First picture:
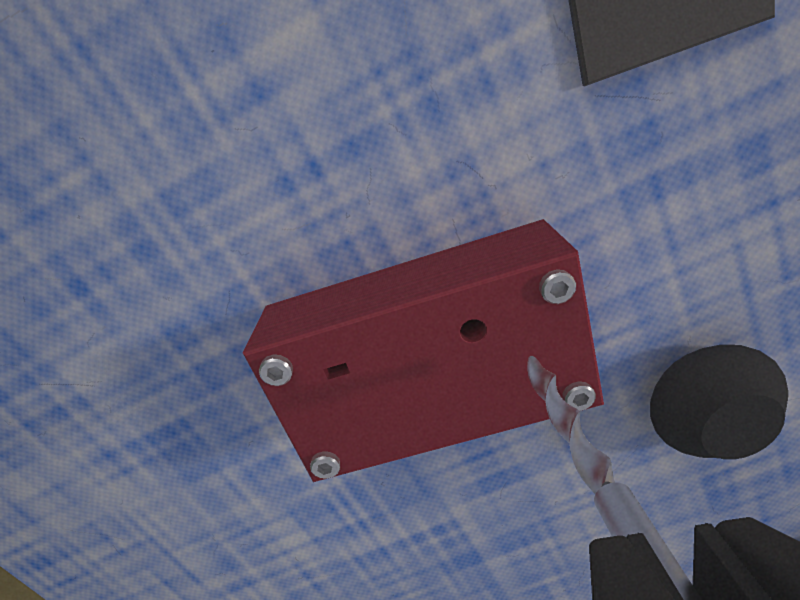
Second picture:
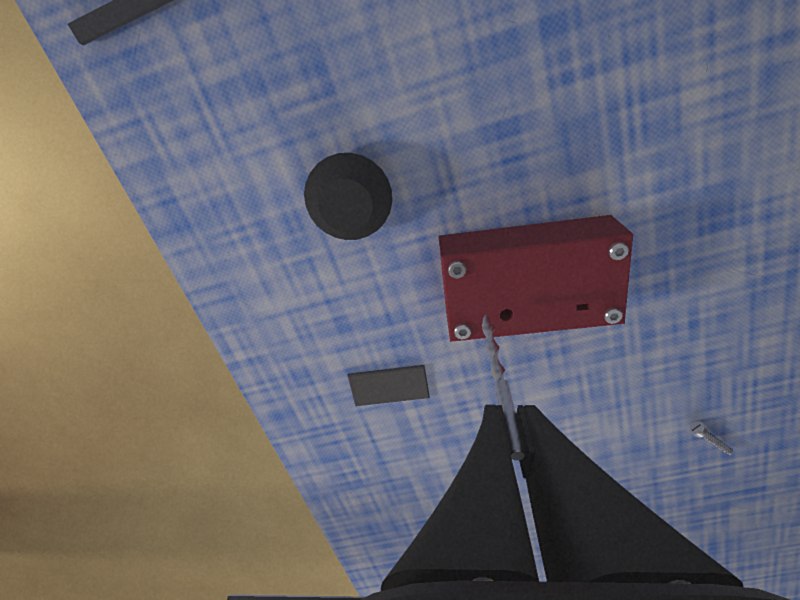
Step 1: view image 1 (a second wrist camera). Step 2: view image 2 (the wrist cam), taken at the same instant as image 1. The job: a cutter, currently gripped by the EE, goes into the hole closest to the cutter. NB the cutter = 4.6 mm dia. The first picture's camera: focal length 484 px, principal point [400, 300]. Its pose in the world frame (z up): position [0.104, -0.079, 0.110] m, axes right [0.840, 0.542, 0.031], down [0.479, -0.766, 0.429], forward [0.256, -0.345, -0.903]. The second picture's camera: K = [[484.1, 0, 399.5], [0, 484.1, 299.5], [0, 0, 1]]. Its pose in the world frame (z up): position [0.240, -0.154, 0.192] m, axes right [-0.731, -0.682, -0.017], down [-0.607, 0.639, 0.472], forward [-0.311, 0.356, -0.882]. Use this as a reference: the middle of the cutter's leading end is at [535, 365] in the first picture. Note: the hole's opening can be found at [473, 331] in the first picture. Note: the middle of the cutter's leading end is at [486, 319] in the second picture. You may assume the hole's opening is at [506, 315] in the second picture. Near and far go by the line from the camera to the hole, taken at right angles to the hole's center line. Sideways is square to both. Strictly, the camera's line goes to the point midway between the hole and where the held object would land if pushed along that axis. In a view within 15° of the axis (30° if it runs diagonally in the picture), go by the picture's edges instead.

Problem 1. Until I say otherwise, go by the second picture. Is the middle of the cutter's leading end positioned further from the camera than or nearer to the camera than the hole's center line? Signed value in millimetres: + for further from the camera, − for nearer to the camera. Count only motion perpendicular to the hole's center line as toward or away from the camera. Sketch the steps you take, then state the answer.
The second picture: leading end at [486, 319], hole at [506, 315]
The first picture: leading end at [535, 365], hole at [473, 331]
Let g be the gap along the axis, d the offset away from the second picture's camera, and s the offset to the right in the second picture
s ≈ -7.8 mm
In the second picture it looks -0.9 mm out along the axis: 0.53 g + 0.85 d + 0.03 s = -0.9
In the first picture it looks 9.8 mm out along the axis: 0.51 g - 0.84 d + 0.15 s = 9.8
Solving: g = 10.0 mm, d = -7.0 mm
=> -7.0
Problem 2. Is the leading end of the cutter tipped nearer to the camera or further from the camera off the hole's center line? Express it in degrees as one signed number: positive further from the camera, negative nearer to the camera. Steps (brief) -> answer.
If it were straight, the cutter would be seen about 32° from end-on
It's seen about 37° from end-on
Its back end leans 37 - 32 = 5° further from the camera, so its leading end points nearer to the camera
=> -5
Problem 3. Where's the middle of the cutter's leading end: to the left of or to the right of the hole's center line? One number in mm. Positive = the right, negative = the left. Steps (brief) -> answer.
Leading end at [486, 319], hole at [506, 315]
Gap along the axis ≈ 10.0 mm
Pushed straight in, it lands at [483, 306]
Its miss has a component of 19.9 px to the left
Scale that way ≈ 2.54 px/mm
Offset = 19.9 / 2.54 = 7.8 mm
=> -7.8
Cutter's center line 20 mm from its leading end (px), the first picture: [571, 426]
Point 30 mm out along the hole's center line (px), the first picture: [506, 428]
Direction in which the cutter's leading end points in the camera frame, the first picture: [-0.01, -0.33, 0.94]
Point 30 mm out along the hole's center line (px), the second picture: [522, 358]
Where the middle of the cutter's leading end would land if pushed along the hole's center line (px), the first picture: [521, 339]
